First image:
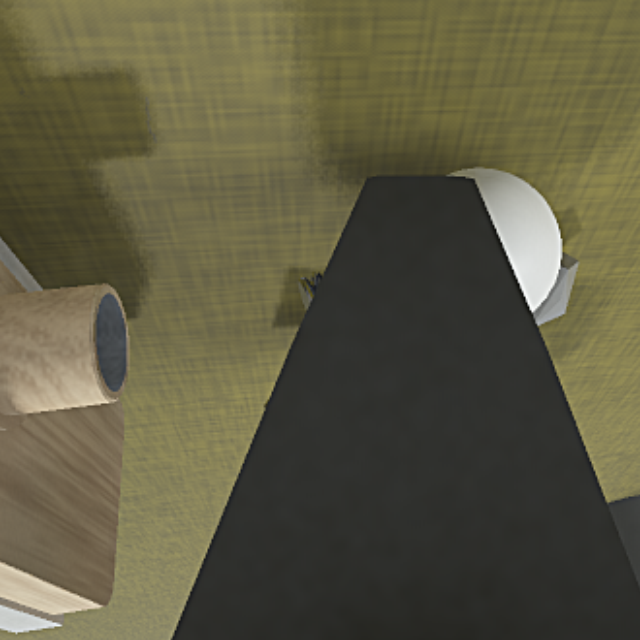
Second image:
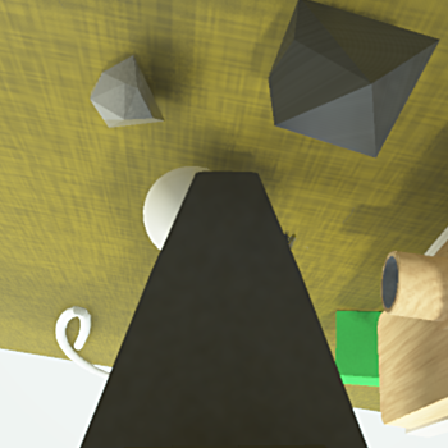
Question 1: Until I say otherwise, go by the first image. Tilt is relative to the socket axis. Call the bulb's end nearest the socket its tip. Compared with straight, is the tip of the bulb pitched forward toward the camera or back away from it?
The tip is pitched forward toward the camera.
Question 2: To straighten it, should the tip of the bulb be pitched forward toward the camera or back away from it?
The tip should be pitched back away from the camera.
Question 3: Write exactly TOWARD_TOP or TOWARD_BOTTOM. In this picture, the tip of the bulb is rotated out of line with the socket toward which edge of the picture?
TOWARD_BOTTOM
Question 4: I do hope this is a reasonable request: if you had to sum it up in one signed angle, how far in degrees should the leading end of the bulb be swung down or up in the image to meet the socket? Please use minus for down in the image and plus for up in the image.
+16°
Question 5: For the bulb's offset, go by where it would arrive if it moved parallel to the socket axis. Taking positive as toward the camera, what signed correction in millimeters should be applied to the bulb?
+4 mm
